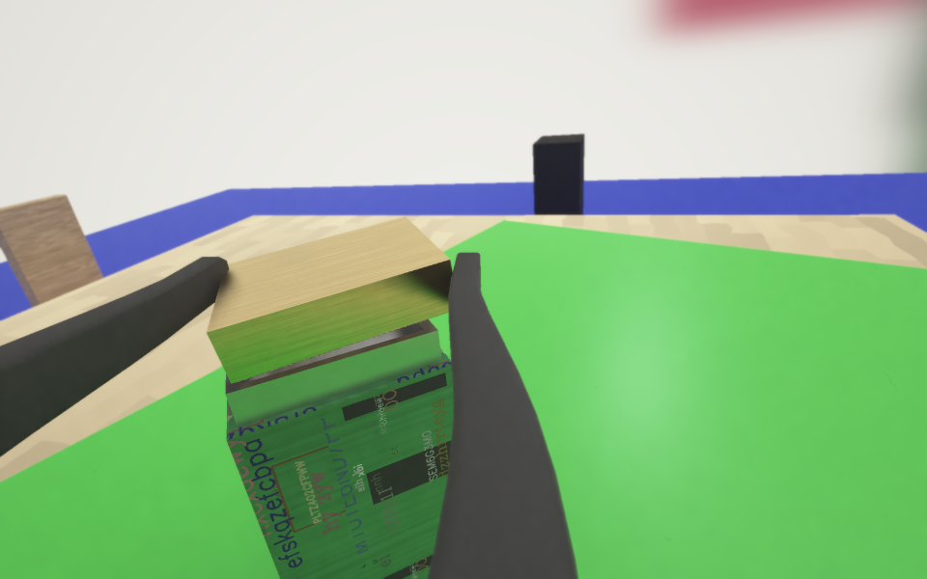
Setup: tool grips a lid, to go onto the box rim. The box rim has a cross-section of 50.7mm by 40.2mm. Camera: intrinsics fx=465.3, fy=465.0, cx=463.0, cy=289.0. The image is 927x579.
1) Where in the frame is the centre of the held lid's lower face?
(341, 307)

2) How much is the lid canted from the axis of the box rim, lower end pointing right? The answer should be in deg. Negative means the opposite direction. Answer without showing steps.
5

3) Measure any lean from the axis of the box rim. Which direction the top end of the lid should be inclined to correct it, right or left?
It should be inclined to the right.

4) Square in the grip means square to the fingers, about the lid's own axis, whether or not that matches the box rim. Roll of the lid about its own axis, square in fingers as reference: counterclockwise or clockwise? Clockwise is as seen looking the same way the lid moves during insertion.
Counterclockwise

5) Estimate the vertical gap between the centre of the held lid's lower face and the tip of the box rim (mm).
5

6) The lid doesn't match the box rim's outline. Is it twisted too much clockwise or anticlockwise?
clockwise

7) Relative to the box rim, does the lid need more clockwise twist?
No.

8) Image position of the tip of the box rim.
(325, 325)

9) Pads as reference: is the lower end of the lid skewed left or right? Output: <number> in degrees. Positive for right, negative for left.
7

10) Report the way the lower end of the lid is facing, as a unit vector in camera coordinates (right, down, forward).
[0.16, 0.88, 0.44]
